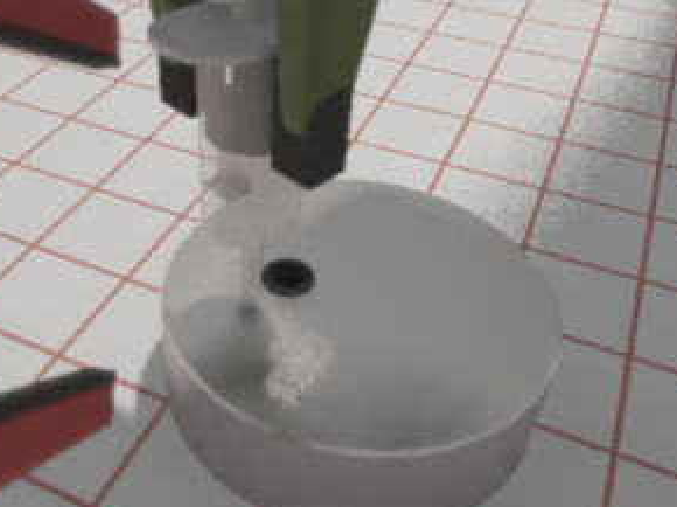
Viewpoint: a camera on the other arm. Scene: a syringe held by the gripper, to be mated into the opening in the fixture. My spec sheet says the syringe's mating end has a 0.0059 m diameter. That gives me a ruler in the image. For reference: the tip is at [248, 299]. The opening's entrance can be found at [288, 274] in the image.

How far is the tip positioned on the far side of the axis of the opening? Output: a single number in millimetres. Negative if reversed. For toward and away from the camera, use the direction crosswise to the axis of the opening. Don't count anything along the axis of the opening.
-9

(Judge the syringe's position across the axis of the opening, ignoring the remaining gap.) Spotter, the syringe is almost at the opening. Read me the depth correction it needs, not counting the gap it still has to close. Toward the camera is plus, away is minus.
-9 mm

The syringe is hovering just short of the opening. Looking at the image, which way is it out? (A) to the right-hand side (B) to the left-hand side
B

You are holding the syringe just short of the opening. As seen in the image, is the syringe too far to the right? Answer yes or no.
No

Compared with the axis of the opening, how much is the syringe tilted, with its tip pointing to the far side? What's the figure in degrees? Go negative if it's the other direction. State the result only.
-3

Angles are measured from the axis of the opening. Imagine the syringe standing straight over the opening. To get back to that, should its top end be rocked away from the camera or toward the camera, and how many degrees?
Toward the camera, 3 degrees.

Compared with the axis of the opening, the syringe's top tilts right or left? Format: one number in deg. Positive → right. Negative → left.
0

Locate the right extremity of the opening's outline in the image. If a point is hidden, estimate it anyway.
[307, 275]

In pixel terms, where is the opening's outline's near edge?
[288, 287]

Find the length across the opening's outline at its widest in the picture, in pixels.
39

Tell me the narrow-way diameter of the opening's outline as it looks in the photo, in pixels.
26

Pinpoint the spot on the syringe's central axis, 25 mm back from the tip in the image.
[251, 206]

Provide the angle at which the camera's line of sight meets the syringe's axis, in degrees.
49

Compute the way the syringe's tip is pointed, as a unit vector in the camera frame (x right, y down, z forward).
[0.00, 0.82, 0.57]

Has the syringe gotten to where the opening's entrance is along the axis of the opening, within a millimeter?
yes

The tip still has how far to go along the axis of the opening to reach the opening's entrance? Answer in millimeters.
0 mm

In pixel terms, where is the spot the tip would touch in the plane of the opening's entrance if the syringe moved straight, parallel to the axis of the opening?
[248, 300]

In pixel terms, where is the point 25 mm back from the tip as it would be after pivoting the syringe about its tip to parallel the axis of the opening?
[250, 209]
